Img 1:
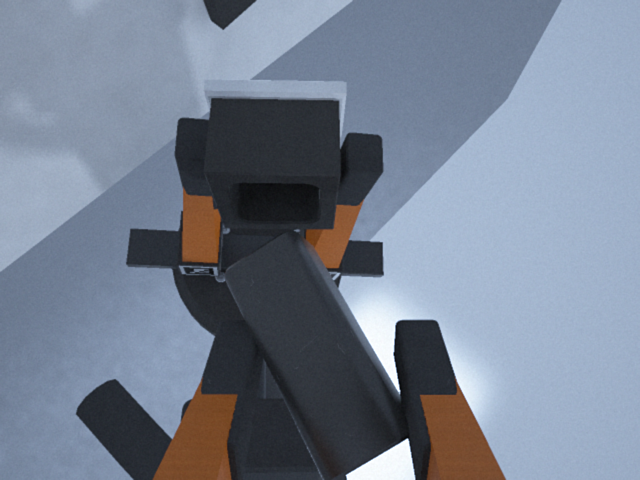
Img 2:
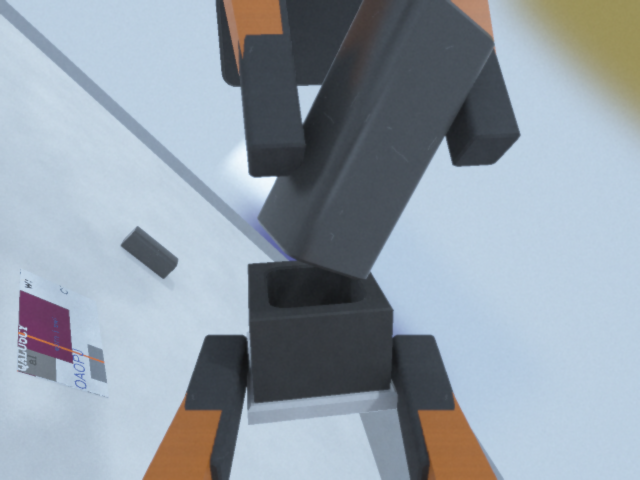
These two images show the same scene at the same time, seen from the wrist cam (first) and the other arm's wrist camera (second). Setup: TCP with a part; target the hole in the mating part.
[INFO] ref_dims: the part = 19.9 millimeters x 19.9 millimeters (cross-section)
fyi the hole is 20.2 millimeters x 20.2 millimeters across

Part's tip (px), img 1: [270, 259]
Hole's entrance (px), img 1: [276, 205]
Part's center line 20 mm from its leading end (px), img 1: [308, 331]
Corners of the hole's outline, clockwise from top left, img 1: [226, 183], [320, 185], [318, 223], [238, 222]
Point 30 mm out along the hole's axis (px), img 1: [270, 331]
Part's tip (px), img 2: [309, 250]
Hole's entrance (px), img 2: [313, 283]
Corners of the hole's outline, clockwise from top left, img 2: [265, 268], [348, 262], [368, 300], [269, 308]
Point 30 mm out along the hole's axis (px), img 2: [310, 147]
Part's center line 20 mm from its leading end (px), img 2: [356, 159]
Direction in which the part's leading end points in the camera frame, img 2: [-0.45, 0.87, 0.20]
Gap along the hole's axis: 10.8 mm
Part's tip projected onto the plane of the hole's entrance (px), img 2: [310, 298]
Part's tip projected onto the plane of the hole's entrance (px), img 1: [271, 218]
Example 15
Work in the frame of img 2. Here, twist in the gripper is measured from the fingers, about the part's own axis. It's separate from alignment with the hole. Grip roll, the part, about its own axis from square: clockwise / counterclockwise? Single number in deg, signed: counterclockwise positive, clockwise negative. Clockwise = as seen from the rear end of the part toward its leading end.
17
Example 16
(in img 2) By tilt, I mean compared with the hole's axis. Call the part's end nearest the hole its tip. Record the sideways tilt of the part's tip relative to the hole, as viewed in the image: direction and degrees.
Left, 28°
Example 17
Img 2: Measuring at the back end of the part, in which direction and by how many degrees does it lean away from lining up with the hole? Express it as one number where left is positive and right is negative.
-28°
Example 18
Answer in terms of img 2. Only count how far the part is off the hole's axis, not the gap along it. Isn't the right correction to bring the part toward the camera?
No
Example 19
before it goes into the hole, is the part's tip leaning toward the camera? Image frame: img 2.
yes
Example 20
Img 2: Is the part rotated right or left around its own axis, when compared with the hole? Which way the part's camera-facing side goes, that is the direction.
Right
